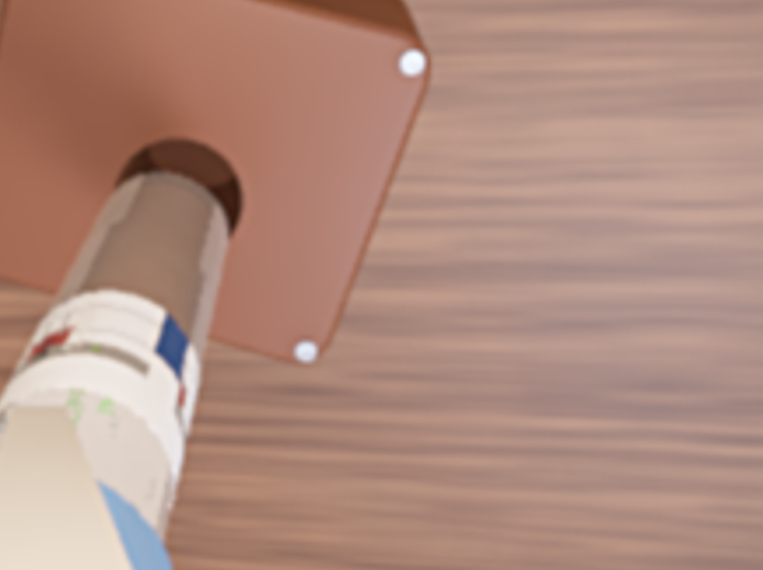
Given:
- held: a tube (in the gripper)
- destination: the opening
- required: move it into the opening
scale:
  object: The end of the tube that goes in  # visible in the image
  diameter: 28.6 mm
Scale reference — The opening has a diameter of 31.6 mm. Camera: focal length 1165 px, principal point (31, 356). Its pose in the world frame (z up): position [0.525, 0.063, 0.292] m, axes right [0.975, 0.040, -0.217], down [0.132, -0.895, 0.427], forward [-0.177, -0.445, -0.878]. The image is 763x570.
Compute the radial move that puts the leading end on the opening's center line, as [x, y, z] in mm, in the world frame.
[0.3, -2.3, 0.0]

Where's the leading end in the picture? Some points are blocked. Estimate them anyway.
(162, 234)

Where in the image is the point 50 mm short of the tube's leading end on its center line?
(128, 326)

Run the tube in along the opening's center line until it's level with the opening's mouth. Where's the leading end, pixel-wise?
(177, 192)

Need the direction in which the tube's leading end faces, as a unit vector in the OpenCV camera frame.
[0.22, -0.43, 0.88]

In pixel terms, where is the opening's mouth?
(177, 201)

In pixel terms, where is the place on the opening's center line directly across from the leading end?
(162, 244)

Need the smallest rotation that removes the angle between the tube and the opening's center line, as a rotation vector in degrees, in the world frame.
[0, 0, 0]

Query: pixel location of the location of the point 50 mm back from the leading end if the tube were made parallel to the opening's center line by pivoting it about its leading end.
(129, 326)
